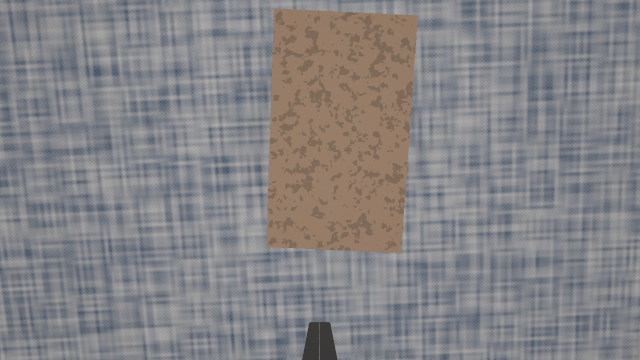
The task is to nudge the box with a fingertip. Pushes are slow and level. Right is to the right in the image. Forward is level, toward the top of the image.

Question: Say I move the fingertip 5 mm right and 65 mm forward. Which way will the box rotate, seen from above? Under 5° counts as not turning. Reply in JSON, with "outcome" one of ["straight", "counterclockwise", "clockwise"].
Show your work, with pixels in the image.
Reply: The push goes from (319, 326) to (330, 175).
In the image, it goes mostly up.
The center of mass is at (333, 140).
The push's line passes through the center of mass.
Pushing up, through the center of mass, slides it with almost no turn.
Answer: {"outcome": "straight"}

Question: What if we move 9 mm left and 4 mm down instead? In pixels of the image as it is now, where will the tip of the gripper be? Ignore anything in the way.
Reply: (300, 321)

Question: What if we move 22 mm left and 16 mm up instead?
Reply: (261, 350)
